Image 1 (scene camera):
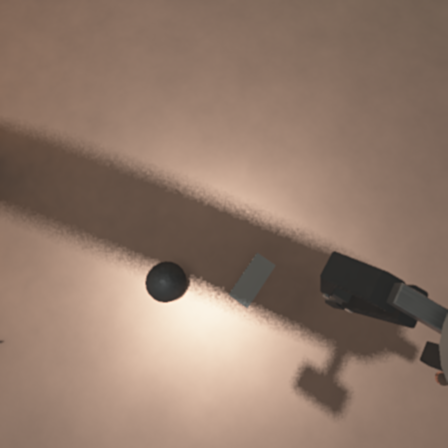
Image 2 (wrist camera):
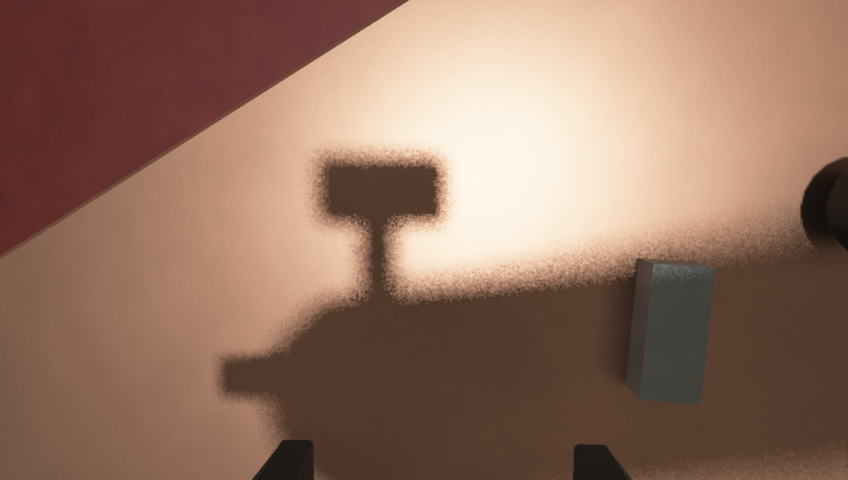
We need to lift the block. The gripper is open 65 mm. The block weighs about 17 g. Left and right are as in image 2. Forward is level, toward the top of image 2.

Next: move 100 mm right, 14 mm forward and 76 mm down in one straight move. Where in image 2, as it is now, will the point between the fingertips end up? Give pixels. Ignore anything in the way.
(706, 337)

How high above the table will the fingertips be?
14 mm

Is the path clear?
Yes.
